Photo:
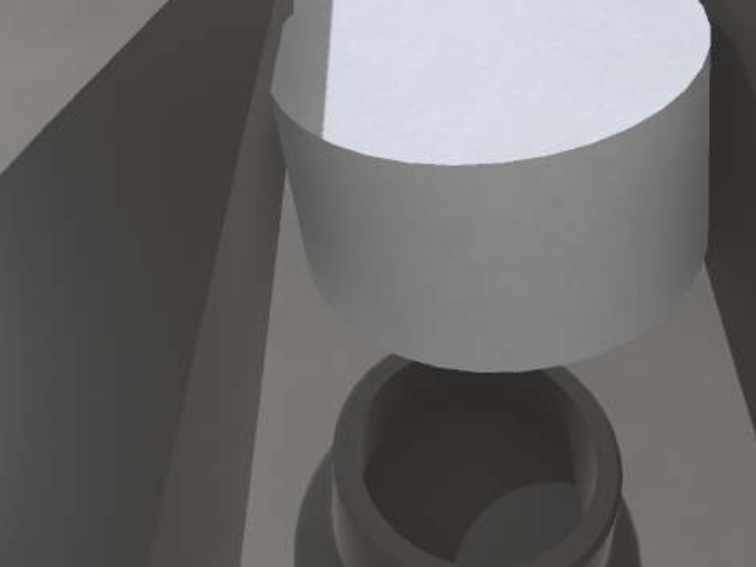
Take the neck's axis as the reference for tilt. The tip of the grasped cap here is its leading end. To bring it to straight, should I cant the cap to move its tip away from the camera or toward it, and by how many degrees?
Tip away from the camera, 3.7°

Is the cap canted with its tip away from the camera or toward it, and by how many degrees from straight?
Tip toward the camera, 3.7°

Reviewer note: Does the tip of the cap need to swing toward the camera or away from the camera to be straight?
The tip needs to swing 3.7° away from the camera.

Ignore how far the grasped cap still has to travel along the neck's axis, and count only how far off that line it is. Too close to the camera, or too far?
Too close.

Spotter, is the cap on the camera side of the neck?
Yes

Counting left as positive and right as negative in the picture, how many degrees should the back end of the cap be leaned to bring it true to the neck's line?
-9.6°
